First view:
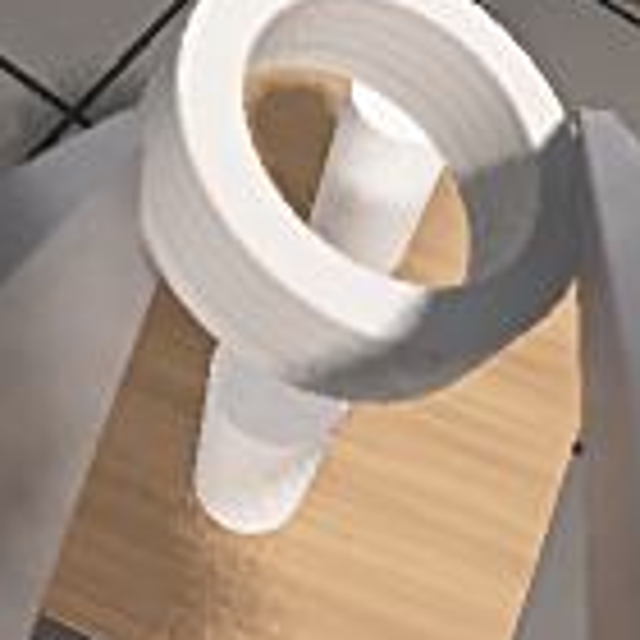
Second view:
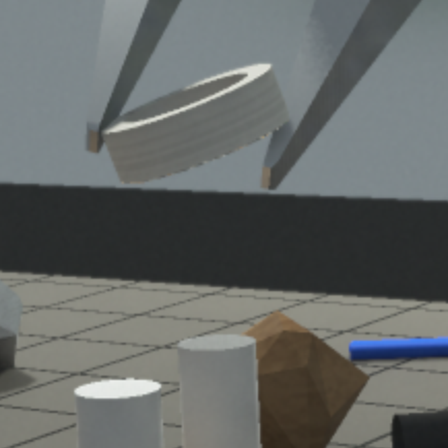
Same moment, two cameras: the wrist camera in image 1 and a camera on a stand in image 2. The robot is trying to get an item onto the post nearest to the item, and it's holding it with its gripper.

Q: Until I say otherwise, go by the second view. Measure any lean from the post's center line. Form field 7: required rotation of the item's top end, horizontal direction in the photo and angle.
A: Right, 18.2°
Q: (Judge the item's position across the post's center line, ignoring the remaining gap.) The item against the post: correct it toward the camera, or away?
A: away
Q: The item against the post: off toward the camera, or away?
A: toward the camera
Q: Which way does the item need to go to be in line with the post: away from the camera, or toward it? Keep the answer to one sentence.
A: It needs to go away from the camera.
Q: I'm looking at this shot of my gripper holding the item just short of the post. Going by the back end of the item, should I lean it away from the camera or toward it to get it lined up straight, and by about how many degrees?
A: Away from the camera, 2.5°
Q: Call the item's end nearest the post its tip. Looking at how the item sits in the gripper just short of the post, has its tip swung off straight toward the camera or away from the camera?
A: Its tip has swung 2.5° away from the camera.
